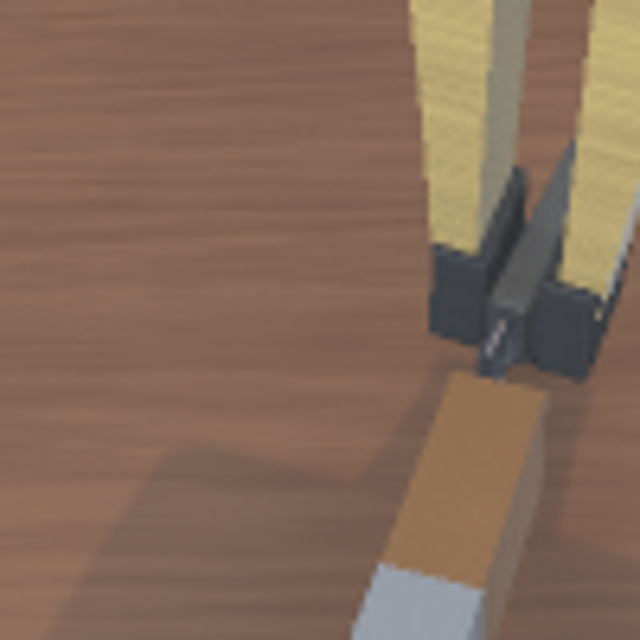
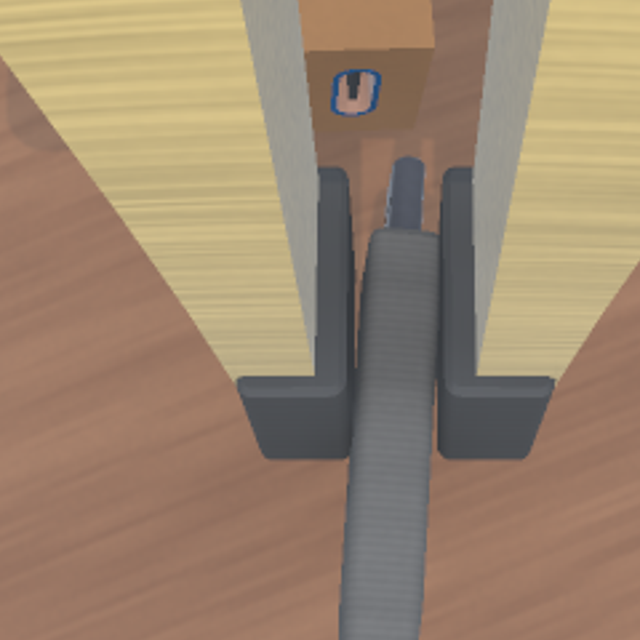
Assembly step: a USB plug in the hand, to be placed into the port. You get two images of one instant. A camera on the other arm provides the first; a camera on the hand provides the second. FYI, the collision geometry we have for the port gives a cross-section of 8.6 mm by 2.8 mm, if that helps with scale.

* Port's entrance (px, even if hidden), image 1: (498, 430)
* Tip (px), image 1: (485, 377)
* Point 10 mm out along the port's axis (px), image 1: (518, 370)
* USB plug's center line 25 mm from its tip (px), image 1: (558, 232)
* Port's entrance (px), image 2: (355, 93)
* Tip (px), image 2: (405, 178)
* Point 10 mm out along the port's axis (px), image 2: (362, 207)
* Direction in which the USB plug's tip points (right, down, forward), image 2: [0.06, -0.99, 0.14]
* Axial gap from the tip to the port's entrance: 8 mm
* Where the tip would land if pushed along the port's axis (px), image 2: (399, 91)
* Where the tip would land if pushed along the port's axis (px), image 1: (468, 423)
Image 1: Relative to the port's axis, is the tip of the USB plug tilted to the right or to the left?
Left
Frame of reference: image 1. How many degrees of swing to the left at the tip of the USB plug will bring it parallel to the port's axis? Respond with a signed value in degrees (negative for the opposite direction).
-6.0
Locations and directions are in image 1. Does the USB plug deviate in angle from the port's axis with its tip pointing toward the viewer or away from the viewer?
Away
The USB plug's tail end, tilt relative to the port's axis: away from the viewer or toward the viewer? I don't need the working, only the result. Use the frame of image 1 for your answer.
Toward
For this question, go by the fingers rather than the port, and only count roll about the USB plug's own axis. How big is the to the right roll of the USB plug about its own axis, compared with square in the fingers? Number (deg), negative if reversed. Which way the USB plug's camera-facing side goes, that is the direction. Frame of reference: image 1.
-5.2
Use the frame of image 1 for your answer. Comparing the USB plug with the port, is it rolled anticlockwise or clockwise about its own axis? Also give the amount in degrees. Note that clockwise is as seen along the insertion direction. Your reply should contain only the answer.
Clockwise, 0.6°
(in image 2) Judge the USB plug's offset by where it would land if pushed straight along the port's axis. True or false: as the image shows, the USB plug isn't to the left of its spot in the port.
True
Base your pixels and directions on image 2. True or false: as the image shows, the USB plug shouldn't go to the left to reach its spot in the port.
False
